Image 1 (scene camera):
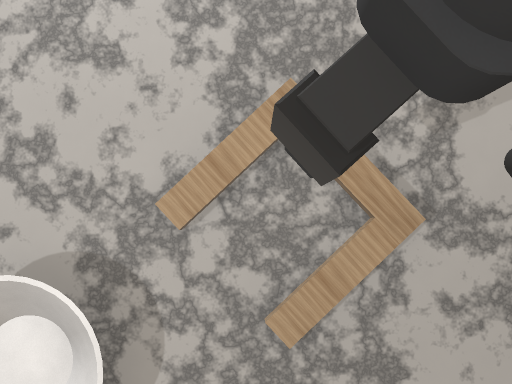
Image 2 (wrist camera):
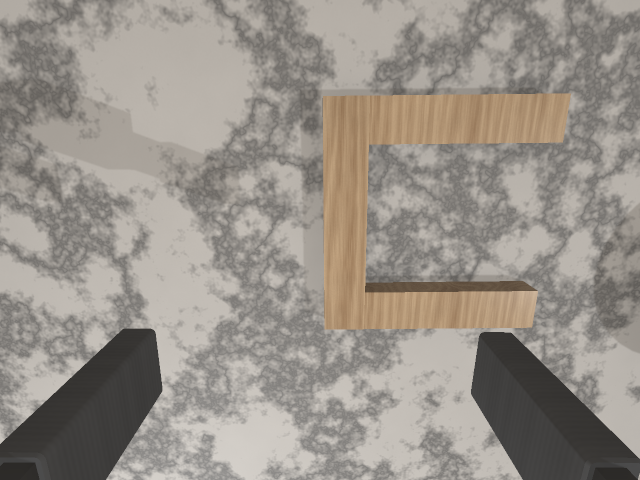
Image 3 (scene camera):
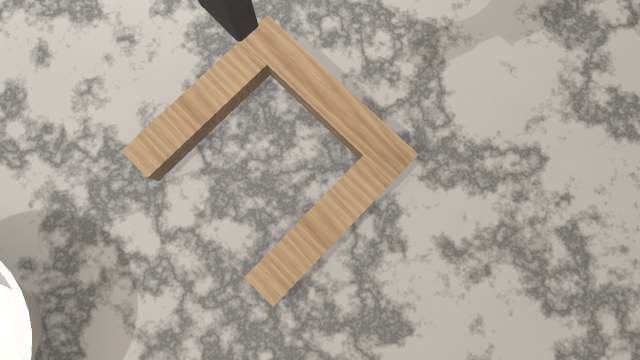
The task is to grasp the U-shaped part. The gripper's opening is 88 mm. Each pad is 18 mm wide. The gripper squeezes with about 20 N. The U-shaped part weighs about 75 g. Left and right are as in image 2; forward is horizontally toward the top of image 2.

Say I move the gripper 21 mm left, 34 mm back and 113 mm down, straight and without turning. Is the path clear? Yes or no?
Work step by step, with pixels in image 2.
Path of the gripper's tip: (317, 362) to (283, 299)
Height above the table: 120 mm to 7 mm
After 111 mm, a finger hits the U-shaped part at (364, 317).
Answer: No
